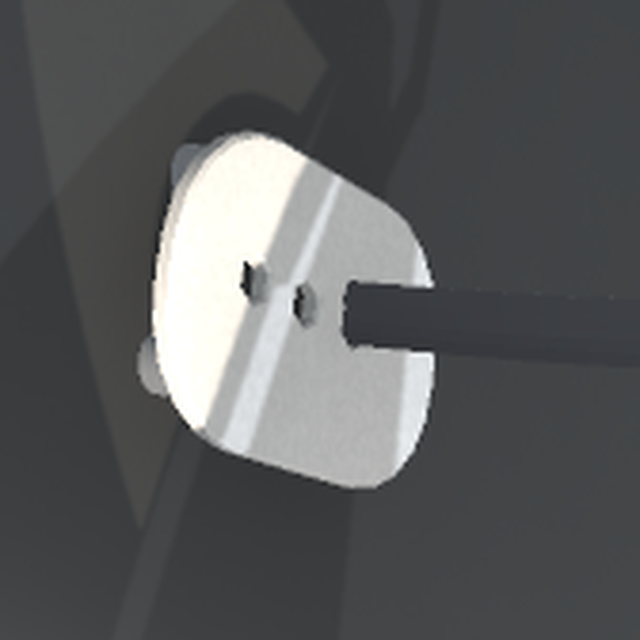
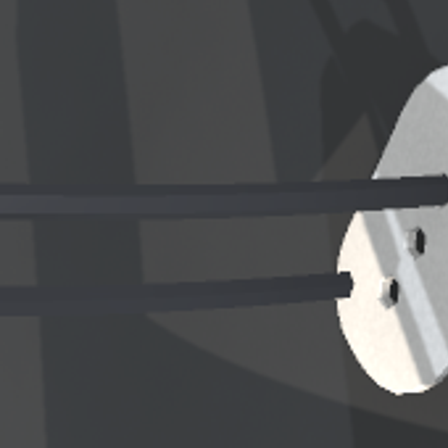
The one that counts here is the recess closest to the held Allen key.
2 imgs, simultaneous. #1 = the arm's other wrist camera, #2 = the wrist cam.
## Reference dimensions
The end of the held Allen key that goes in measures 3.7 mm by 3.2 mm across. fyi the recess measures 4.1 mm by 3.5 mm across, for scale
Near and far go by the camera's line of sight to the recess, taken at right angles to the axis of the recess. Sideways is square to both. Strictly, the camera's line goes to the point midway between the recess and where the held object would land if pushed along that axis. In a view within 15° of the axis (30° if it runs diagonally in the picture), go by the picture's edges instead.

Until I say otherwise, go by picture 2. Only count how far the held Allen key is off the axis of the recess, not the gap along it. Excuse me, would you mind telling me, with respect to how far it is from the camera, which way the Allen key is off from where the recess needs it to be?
Too near the camera

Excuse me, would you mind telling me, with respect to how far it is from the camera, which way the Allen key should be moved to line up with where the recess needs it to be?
Farther from the camera

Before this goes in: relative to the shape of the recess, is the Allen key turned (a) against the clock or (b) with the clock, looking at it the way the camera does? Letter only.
b

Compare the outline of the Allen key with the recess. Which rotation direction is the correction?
Counterclockwise

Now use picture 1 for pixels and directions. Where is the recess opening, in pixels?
[256, 279]

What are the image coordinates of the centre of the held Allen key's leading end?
[352, 300]

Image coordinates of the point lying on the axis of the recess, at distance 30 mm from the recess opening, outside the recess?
[588, 306]

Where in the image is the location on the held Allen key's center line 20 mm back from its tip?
[577, 317]

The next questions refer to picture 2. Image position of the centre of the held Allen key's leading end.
[346, 284]

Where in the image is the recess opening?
[388, 291]

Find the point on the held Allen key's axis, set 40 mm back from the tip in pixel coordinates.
[41, 301]

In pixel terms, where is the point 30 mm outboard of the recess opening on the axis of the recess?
[181, 308]

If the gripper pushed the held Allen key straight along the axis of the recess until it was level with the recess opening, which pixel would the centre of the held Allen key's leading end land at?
[397, 279]

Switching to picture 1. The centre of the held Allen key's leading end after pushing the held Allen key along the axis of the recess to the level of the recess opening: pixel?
[271, 291]
